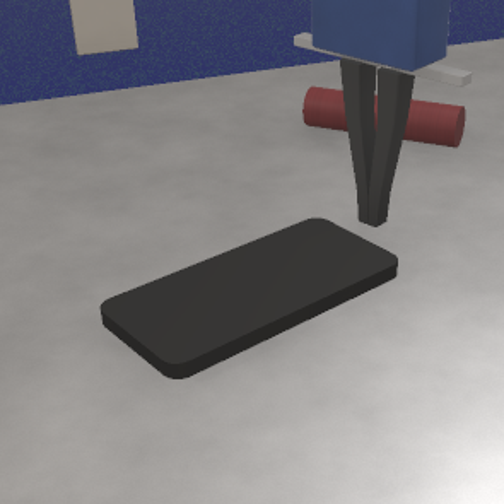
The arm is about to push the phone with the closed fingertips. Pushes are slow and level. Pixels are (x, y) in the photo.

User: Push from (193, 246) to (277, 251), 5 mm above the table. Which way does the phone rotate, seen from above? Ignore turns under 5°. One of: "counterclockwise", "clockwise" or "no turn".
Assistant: clockwise
